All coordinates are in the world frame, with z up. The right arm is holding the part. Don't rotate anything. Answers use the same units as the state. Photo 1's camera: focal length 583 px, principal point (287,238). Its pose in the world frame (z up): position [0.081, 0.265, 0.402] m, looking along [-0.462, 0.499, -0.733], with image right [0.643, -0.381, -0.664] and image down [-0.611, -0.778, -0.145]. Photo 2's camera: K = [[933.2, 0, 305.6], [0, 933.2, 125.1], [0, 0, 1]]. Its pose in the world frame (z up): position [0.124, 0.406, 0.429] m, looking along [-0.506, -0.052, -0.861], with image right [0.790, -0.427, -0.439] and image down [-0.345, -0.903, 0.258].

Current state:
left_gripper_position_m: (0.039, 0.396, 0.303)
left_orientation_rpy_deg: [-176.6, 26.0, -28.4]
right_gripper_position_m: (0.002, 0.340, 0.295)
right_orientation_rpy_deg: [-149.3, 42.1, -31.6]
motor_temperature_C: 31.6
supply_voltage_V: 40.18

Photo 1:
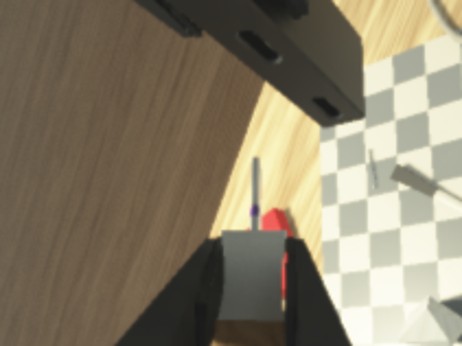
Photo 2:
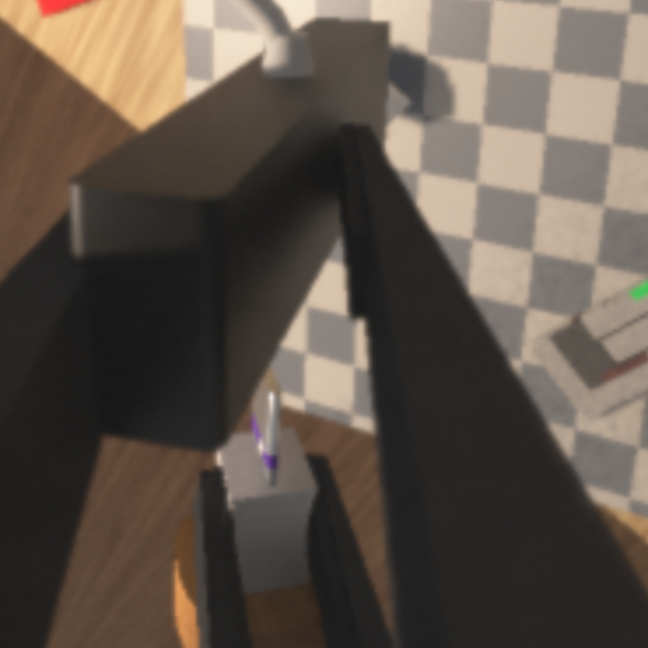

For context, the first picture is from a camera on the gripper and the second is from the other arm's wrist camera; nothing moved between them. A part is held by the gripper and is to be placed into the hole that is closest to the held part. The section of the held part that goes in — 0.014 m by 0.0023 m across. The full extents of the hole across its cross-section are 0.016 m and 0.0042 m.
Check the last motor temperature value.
31.6 C
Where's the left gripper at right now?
(0.039, 0.396, 0.303)
